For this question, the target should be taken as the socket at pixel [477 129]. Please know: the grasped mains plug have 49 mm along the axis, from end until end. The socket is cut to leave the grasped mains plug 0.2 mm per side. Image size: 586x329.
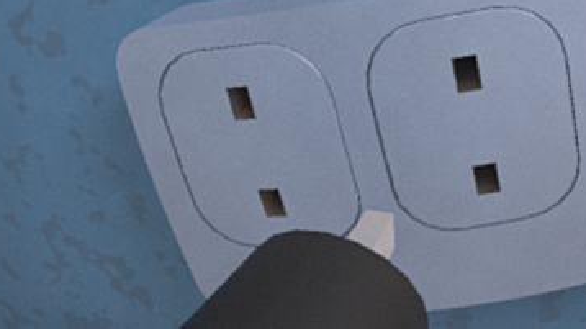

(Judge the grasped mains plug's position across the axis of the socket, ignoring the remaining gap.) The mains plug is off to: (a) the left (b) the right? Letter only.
a
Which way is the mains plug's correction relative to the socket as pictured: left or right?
Right
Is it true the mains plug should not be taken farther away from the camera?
Yes
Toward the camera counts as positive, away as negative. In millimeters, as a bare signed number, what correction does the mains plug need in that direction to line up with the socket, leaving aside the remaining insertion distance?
17
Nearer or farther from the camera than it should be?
farther
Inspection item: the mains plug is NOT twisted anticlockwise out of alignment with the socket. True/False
True
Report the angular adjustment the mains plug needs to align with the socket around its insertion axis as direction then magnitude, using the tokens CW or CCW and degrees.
CCW 10
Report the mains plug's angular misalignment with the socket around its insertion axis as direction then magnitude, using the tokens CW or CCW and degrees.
CW 10
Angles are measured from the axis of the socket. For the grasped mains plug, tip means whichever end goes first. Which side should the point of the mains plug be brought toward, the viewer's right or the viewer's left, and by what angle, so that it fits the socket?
The viewer's left, 13°
